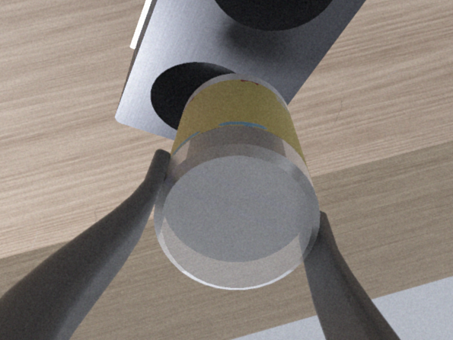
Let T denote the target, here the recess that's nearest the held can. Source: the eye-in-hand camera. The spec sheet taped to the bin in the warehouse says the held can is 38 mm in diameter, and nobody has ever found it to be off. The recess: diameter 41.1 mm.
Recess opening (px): (202, 102)
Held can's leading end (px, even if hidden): (236, 125)
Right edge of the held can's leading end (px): (284, 131)
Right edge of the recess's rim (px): (255, 109)
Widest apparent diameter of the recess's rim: 106 px
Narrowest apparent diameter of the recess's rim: 74 px
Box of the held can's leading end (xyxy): [187, 78, 284, 170]
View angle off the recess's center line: 45°
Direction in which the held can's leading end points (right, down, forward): [0.00, -0.39, 0.92]
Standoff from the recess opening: 20.0 mm
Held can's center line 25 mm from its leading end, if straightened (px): (231, 183)
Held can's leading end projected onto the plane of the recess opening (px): (239, 86)
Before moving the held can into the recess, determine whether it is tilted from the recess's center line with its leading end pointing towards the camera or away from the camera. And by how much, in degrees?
29° away
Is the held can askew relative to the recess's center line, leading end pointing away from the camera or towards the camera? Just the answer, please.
Away
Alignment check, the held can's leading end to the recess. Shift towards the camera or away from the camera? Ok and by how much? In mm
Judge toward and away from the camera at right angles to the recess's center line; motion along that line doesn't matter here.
11.1 mm away
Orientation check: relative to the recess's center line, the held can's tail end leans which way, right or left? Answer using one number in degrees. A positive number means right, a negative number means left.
0
